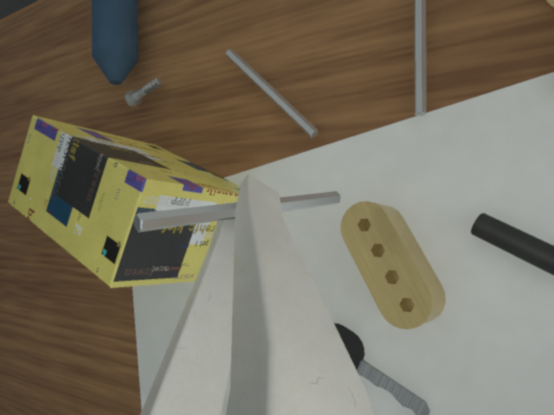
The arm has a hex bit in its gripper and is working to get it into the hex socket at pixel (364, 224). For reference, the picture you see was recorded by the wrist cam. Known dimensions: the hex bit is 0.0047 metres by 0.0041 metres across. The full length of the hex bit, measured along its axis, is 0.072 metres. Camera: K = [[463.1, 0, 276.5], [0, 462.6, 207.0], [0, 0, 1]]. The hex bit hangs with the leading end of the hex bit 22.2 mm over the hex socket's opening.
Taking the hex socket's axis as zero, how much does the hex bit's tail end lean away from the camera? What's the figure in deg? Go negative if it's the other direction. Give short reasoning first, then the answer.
Leading end at (336, 197)
50 mm back along its center line: (214, 213)
If it were straight, that would be at (247, 178)
The difference has a component of 32.6 px further from the camera
At about 2.94 px/mm, that's 32.6 / 2.94 = 11.1 mm
Its tail end leans asin(11.1 / 50) = 13° that way, so its leading end points nearer to the camera
=> +13
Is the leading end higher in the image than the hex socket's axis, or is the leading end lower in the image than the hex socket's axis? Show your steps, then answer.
Leading end at (336, 197), hex socket at (364, 224)
Gap along the axis ≈ 22.2 mm
Pushed straight in, it lands at (362, 203)
Its miss has a component of 21.2 px toward the top of the picture
Scale that way ≈ 2.62 px/mm
Offset = 21.2 / 2.62 = 8.1 mm
=> higher
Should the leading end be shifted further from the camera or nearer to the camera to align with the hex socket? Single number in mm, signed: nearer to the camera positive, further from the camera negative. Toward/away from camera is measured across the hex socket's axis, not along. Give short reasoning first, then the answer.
Leading end at (336, 197), hex socket at (364, 224)
Gap along the axis ≈ 22.2 mm
Pushed straight in, it lands at (362, 203)
Its miss has a component of 5.2 px further from the camera
Scale that way ≈ 2.45 px/mm
Offset = 5.2 / 2.45 = 2.1 mm
=> +2.1
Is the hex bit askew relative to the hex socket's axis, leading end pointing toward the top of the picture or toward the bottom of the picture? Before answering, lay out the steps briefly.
Leading end at (336, 197)
50 mm back along its center line: (214, 213)
If it were straight, that would be at (247, 178)
The difference has a component of 39.3 px toward the bottom of the picture
At about 3.81 px/mm, that's 39.3 / 3.81 = 10.3 mm
Its tail end leans asin(10.3 / 50) = 12° that way, so its leading end points toward the top of the picture
=> up
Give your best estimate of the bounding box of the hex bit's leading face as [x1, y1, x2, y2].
[331, 191, 341, 204]
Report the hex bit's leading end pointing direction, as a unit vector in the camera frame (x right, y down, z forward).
[0.74, -0.10, 0.66]
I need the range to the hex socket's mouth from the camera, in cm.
17.9 cm
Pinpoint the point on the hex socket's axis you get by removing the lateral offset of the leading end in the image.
(338, 221)
